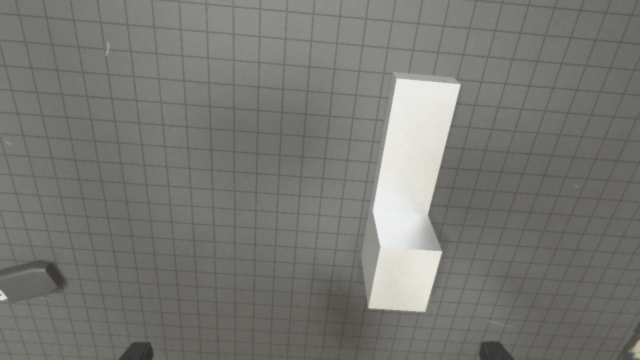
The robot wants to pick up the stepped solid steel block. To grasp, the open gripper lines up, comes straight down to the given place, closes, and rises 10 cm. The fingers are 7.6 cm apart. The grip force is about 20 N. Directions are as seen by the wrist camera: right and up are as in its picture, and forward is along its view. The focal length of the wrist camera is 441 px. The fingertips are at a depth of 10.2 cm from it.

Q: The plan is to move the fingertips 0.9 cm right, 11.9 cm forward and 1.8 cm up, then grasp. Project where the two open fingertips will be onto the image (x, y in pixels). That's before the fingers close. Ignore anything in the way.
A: [260, 221] and [411, 221]

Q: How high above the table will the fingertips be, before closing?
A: 1.7 cm

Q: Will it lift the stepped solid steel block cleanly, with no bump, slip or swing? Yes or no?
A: No
